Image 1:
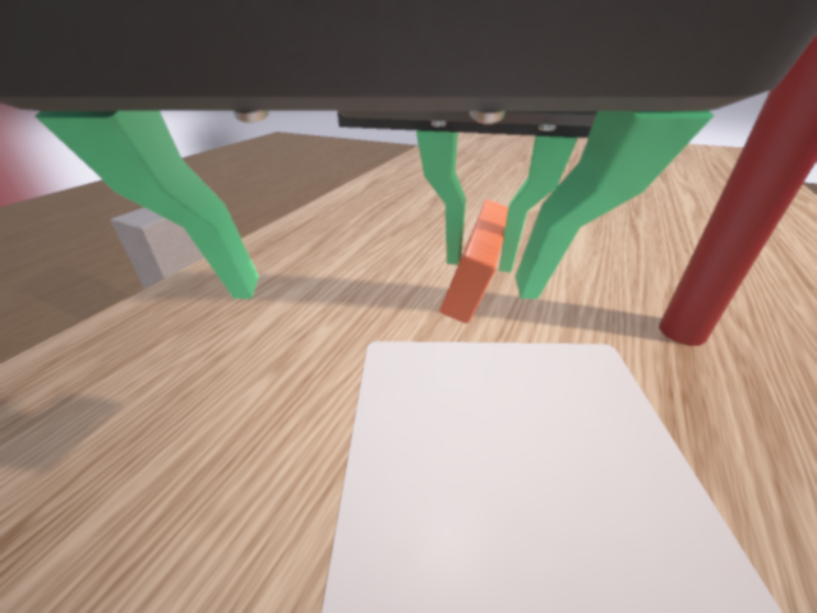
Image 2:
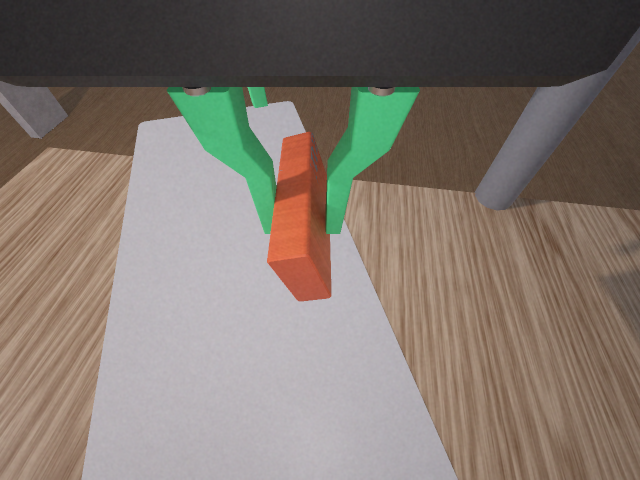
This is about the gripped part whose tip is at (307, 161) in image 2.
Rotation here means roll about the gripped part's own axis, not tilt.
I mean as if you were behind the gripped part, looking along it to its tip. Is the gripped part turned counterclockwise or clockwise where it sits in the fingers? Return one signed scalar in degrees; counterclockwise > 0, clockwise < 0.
16
